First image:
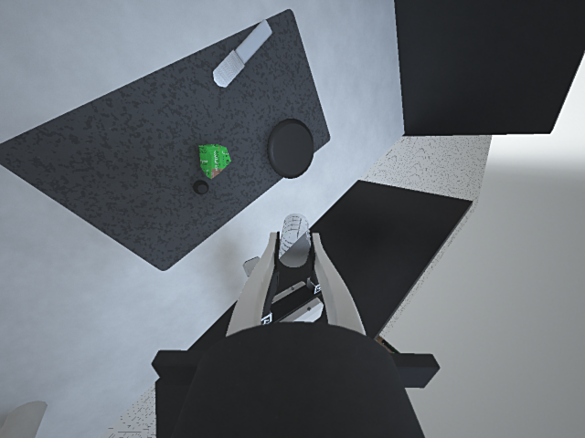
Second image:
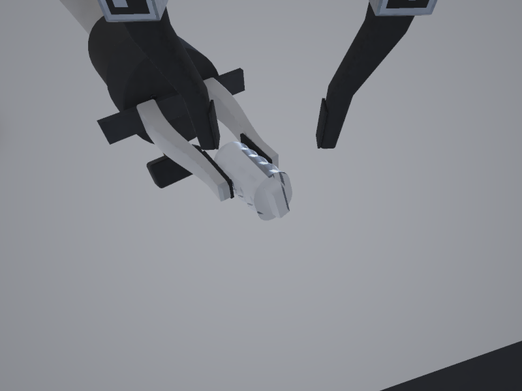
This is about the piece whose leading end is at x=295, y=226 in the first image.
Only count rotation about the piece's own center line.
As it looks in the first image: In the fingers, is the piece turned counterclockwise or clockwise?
Clockwise
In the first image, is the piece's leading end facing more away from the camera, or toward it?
Away
